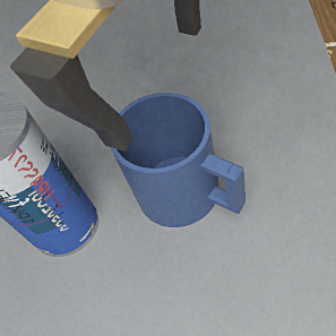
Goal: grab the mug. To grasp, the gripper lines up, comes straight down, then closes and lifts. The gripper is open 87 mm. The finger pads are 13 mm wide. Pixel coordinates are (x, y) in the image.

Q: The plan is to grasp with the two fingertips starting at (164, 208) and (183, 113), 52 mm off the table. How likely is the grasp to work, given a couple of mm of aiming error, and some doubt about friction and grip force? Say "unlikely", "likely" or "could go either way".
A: likely
